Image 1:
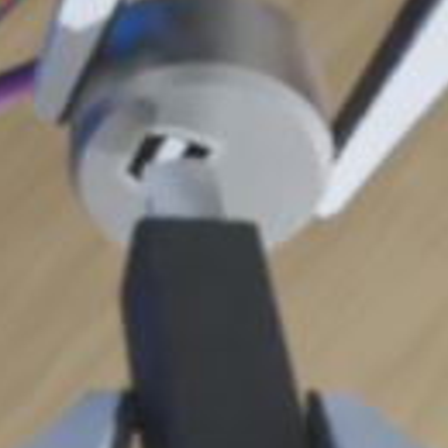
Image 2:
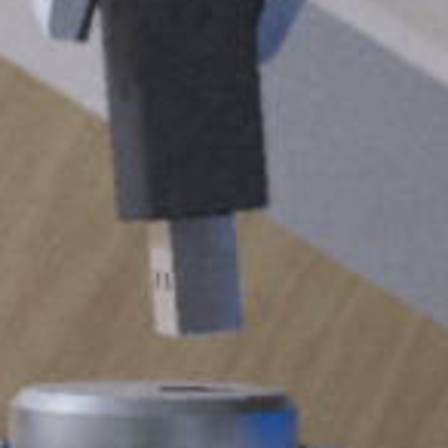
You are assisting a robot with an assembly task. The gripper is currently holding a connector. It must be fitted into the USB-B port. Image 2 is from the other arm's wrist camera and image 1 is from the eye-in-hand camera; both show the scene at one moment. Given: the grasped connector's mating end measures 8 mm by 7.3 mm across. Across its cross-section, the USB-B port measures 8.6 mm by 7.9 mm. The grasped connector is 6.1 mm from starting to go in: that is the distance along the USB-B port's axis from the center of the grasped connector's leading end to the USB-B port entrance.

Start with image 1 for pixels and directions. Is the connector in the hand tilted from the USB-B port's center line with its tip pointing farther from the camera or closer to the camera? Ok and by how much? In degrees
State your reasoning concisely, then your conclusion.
Tip at [173, 185]
30 mm back along its center line: [211, 388]
If it were straight, that would be at [175, 394]
The difference has a component of 3.7 px closer to the camera
At about 6.71 px/mm, that's 3.7 / 6.71 = 0.6 mm
Its rear end leans asin(0.6 / 30) = 1° that way, so its tip points farther from the camera
Answer: farther, 1°
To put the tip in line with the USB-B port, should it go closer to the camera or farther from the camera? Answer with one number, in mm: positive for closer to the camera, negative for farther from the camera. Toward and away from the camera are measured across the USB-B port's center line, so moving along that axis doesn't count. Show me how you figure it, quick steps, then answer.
Image 1: tip at [173, 185], USB-B port at [166, 163]
Image 2: tip at [201, 332], USB-B port at [196, 389]
Let g be the gap along the axis, d the offset away from image 1's camera, and s the offset to the right in image 1
s ≈ 0.7 mm
In image 1 it looks 2.3 mm out along the axis: 0.66 g + 0.75 d = 2.3
In image 2 it looks 6.0 mm out along the axis: 1.0 g + 0.06 d - 0.03 s = 6.0
Solving: g = 6.2 mm, d = -2.4 mm
Answer: -2.4
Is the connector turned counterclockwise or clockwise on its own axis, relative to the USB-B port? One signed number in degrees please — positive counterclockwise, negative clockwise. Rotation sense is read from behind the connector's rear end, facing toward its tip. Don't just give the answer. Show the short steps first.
Across its tip, its midline runs from [140, 183] to [205, 186]
Matched to the USB-B port, that would run from [143, 176] to [203, 193]
So it's rolled about 15° counterclockwise
Answer: 15
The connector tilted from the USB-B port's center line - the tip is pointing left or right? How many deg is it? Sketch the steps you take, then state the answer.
Tip at [173, 185]
30 mm back along its center line: [211, 388]
If it were straight, that would be at [175, 394]
The difference has a component of 35.6 px right
At about 10.39 px/mm, that's 35.6 / 10.39 = 3.4 mm
Its rear end leans asin(3.4 / 30) = 7° that way, so its tip points left
Answer: left, 7°
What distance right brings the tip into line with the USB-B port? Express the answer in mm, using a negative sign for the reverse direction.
-0.7
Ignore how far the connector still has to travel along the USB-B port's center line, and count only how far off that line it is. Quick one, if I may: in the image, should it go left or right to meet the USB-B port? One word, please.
left
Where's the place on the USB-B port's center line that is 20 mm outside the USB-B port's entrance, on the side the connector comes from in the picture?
[167, 290]
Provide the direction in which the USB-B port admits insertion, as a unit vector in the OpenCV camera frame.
[0.00, -0.74, 0.67]
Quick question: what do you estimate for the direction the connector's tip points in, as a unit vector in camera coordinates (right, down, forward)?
[-0.11, -0.72, 0.68]
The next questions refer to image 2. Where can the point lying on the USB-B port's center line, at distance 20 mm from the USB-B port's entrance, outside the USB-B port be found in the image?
[198, 199]
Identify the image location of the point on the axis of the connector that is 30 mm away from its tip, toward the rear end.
[177, 36]
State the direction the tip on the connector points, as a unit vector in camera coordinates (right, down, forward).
[0.09, 0.99, 0.13]
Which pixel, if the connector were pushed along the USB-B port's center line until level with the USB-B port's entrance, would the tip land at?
[200, 391]
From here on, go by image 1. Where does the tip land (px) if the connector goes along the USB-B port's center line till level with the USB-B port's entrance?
[172, 148]
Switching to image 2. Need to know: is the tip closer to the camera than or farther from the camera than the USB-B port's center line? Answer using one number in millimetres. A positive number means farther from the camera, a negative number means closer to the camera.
-2.3
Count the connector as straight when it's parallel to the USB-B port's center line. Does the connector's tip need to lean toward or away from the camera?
It needs to lean toward the camera.
